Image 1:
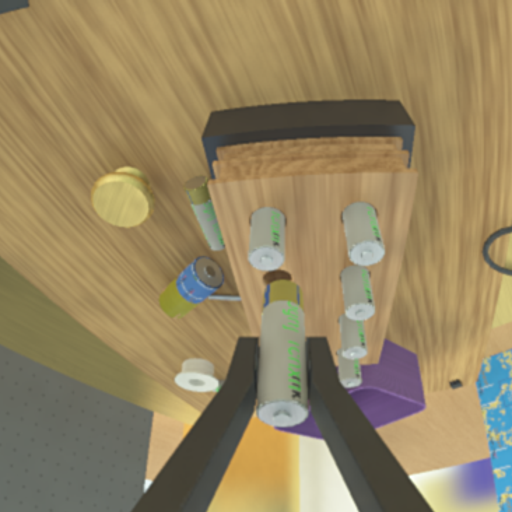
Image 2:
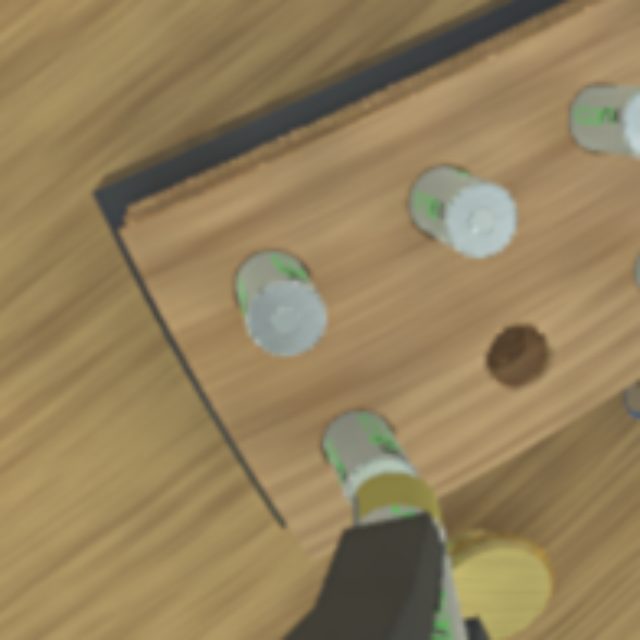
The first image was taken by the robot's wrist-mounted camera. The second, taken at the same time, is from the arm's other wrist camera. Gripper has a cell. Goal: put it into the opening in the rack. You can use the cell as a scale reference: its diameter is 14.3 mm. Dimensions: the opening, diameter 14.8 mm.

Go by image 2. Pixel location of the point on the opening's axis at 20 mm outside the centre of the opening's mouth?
[557, 385]
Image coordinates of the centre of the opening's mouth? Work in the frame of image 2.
[519, 356]
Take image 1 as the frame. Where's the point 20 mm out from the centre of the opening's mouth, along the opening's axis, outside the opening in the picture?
[277, 312]
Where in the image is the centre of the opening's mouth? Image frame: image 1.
[277, 280]
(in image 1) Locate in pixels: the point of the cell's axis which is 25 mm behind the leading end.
[282, 346]
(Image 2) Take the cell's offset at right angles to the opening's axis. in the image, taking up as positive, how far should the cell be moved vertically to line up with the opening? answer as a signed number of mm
+10.5 mm
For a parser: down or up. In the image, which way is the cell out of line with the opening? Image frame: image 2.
down
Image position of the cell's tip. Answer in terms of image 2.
[394, 505]
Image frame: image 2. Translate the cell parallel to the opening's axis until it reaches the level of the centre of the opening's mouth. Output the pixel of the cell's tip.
[347, 418]
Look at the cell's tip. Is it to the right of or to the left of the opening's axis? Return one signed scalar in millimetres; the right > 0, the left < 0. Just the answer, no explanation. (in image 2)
-38.0
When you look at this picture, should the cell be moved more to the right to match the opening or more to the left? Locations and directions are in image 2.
right
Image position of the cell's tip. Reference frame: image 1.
[283, 294]
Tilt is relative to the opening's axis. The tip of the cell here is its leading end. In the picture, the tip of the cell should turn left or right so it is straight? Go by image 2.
left
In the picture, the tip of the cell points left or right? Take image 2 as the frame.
right
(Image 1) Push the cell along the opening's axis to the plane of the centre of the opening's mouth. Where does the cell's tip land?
[283, 221]
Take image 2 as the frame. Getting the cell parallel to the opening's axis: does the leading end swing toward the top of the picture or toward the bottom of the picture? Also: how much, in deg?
4 degrees down
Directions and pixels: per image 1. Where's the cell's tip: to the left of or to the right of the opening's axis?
Right
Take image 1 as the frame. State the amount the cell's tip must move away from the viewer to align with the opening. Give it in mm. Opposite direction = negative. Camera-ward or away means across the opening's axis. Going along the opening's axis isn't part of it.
39.3
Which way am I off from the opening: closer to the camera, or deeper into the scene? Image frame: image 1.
Closer to the camera.
